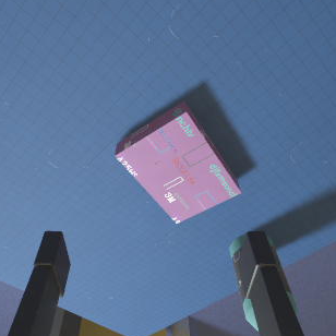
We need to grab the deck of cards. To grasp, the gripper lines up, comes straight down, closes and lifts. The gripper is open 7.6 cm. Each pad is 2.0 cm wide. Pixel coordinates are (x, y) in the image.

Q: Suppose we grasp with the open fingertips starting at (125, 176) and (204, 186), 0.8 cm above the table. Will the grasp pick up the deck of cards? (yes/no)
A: no
